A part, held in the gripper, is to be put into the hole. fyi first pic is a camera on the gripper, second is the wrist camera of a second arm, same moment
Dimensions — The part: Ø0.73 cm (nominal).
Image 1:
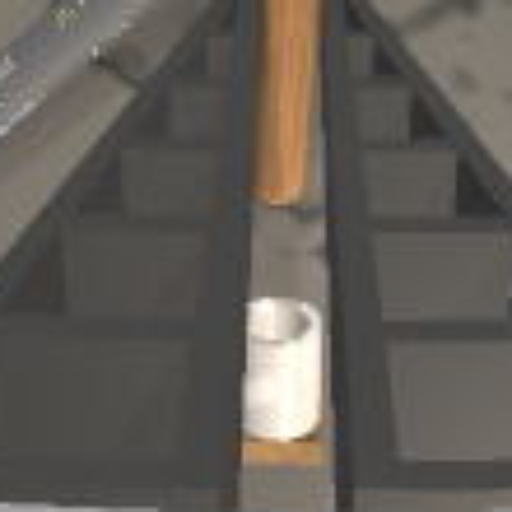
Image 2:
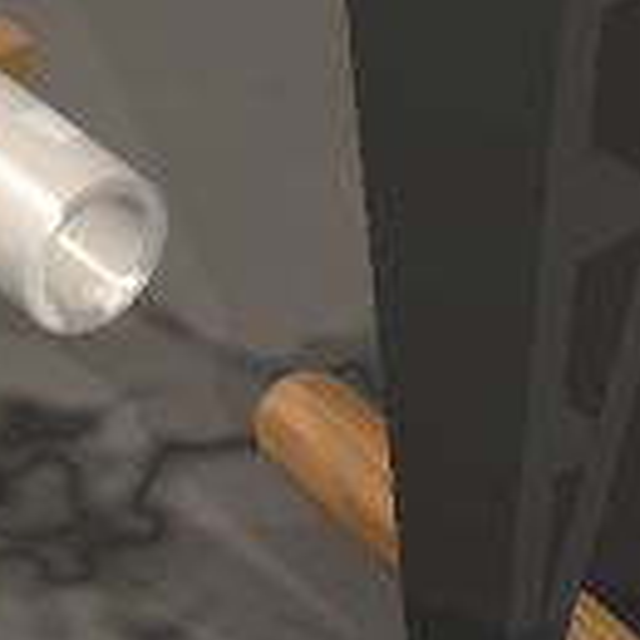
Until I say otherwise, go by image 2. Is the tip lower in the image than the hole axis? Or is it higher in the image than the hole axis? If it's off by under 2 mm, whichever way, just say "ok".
ok
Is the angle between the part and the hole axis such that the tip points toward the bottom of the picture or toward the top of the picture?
Up
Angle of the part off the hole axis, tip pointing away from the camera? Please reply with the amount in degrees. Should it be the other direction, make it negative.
2
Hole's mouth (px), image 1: (277, 319)
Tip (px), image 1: (277, 201)
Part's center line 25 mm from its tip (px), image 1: (289, 32)
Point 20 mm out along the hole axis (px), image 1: (277, 199)
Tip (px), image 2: (277, 397)
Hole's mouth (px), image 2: (100, 258)
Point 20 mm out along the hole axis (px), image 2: (280, 398)
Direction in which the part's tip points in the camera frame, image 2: [-0.55, -0.61, 0.58]
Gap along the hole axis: 0.0196 m
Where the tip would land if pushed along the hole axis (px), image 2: (100, 259)
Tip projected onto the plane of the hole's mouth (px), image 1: (277, 319)
